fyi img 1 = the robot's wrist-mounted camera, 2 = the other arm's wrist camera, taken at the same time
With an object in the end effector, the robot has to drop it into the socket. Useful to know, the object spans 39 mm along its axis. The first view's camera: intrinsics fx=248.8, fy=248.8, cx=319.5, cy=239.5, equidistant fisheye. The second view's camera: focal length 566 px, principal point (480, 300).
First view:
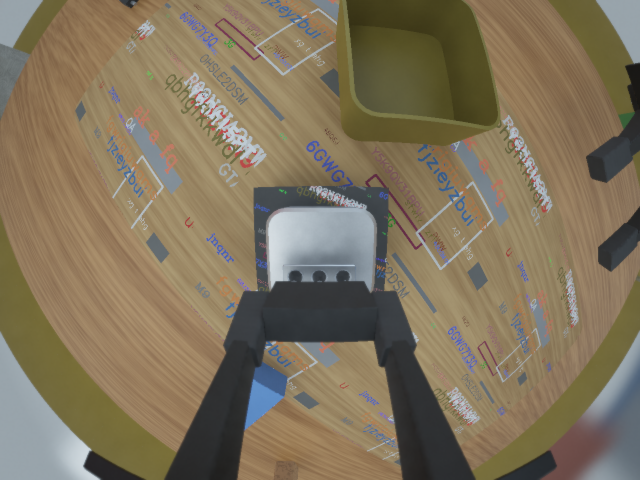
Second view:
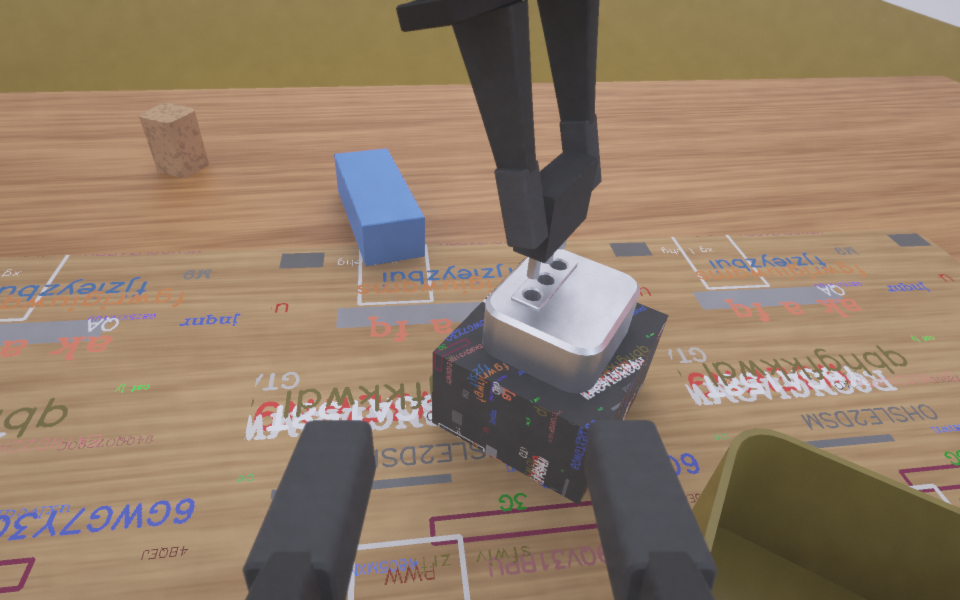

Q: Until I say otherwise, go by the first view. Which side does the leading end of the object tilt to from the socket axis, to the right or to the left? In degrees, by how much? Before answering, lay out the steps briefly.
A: Leading end at (319, 285)
30 mm back along its center line: (319, 314)
If it were straight, that would be at (319, 314)
The difference has a component of 0.2 px to the right
At about 2.82 px/mm, that's 0.2 / 2.82 = 0.1 mm
Its rear end leans asin(0.1 / 30) = 0° that way
So: 0°

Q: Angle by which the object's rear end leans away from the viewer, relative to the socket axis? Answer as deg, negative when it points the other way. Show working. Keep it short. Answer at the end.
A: If it were straight, the object would be seen about 20° from end-on
It's seen about 20° from end-on
Its rear end leans 20 - 20 = 0°
So: 0

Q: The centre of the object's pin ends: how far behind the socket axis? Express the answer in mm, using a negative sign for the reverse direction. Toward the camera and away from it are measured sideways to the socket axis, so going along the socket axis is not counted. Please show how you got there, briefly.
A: The first view: leading end at (319, 285), socket at (319, 277)
The second view: leading end at (546, 260), socket at (546, 278)
Let g be the gap along the axis, d the offset away from the first view's camera, and s the offset to the right in the first view
s ≈ 0.2 mm
In the first view it looks 3.7 mm out along the axis: 0.31 g + 0.95 d = 3.7
In the second view it looks 7.1 mm out along the axis: 0.79 g + 0.21 d - 0.57 s = 7.1
Solving: g = 8.9 mm, d = 1.0 mm
So: 1.0

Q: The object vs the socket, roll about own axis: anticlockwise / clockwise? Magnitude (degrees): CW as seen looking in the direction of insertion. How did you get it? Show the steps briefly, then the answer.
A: Across its leading end, its midline runs from (289, 285) to (349, 285)
Matched to the socket, that would run from (289, 285) to (349, 285)
So it's rolled about 0°
So: 0°
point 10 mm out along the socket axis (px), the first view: (319, 284)
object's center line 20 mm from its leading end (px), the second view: (553, 217)
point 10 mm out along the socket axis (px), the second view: (549, 258)
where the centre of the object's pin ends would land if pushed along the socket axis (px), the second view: (543, 277)
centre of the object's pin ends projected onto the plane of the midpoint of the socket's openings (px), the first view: (319, 279)
